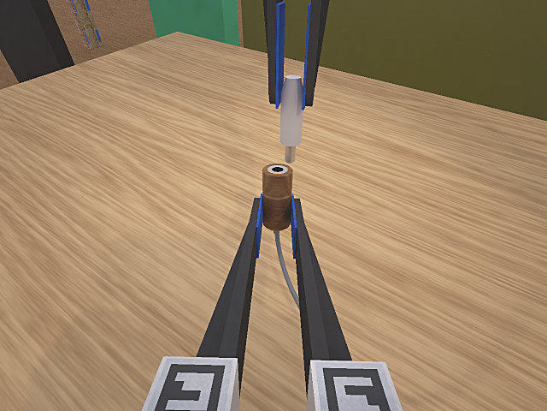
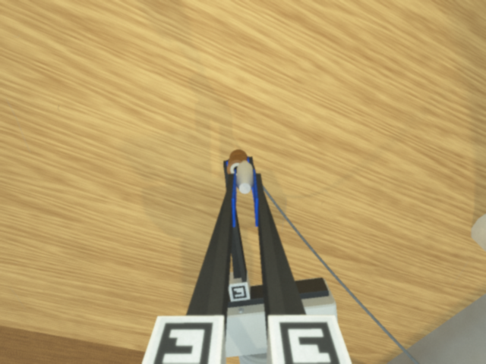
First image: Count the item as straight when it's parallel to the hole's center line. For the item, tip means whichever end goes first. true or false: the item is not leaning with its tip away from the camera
false

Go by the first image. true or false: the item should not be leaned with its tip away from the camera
true

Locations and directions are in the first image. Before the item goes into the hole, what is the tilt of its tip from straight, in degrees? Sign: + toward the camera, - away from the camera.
-4.5°

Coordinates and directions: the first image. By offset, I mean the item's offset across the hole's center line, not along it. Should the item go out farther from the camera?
No

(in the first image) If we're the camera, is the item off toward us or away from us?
away from us

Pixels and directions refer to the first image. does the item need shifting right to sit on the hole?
no
